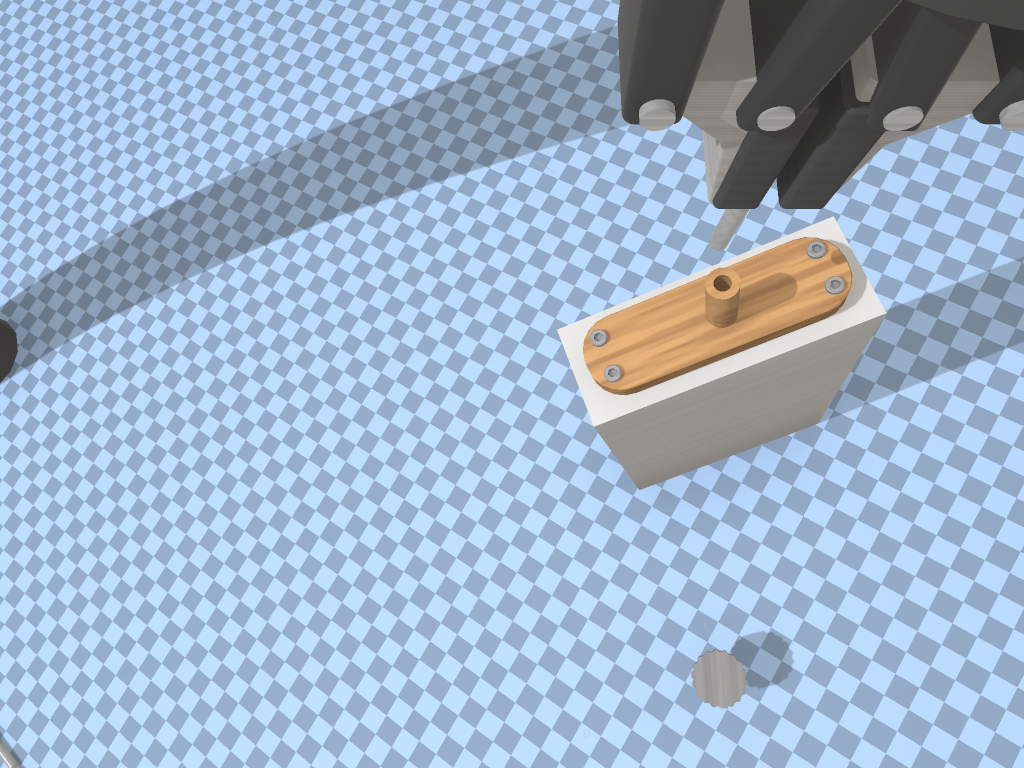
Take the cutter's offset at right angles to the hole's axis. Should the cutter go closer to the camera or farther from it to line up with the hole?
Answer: Closer

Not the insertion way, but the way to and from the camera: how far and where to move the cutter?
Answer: 0.8 mm closer to the camera

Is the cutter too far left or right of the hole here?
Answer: left

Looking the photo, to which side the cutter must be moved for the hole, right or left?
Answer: Right

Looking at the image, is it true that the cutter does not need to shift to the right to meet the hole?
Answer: No

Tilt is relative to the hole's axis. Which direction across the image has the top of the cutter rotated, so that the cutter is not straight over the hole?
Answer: Right

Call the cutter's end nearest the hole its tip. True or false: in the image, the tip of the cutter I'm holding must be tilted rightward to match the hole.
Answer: True
